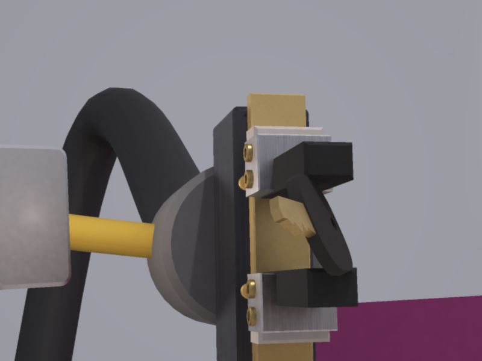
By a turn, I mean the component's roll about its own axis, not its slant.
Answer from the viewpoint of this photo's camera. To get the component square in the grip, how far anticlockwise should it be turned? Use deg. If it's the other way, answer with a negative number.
-22

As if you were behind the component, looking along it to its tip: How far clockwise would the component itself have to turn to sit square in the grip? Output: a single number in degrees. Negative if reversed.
-22

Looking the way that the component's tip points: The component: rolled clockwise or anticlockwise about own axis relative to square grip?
Clockwise

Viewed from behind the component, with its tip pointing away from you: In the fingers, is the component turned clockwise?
Yes
